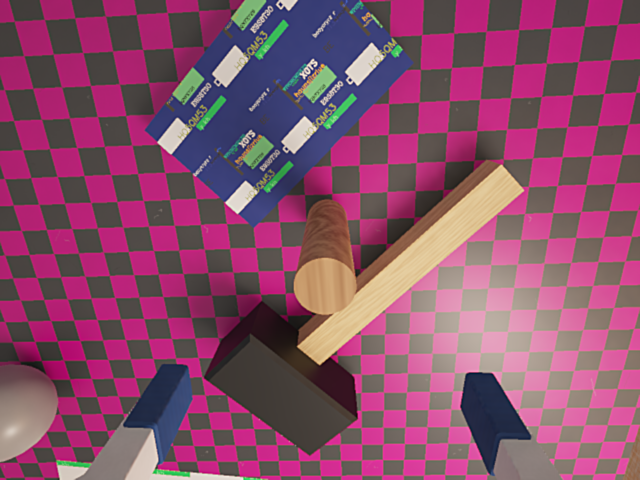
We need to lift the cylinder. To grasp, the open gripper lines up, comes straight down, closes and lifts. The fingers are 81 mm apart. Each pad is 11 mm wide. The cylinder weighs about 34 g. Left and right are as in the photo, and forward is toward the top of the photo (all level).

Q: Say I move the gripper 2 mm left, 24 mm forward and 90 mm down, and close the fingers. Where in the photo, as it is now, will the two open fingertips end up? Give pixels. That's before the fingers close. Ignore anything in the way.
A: (244, 220) and (405, 222)

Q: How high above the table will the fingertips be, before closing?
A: 66 mm

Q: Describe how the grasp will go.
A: A finger catches its edge, and pushes it aside.
